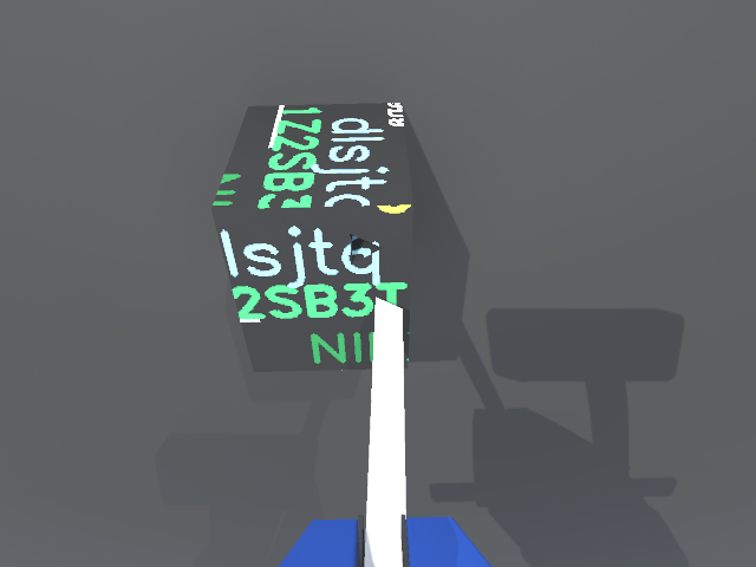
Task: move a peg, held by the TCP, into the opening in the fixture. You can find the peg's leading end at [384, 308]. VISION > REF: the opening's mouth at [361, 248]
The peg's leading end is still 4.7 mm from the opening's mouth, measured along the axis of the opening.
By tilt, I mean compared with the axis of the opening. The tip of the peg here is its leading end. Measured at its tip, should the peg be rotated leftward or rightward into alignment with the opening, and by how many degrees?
Leftward, 2°
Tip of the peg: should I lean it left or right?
Left.
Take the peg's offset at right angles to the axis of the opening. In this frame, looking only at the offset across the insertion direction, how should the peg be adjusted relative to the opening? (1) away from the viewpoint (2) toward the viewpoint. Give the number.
2
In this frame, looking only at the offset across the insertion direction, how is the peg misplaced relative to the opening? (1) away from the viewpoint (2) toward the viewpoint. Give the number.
1
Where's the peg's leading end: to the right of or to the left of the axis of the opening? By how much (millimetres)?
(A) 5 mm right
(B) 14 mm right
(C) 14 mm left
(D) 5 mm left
A
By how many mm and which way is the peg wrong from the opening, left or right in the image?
5 mm right
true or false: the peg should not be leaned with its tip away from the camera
true
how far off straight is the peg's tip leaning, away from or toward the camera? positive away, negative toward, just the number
+4°
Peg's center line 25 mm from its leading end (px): [383, 388]
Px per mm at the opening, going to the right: 4.4
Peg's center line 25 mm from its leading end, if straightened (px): [388, 394]
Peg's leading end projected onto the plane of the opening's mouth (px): [384, 295]
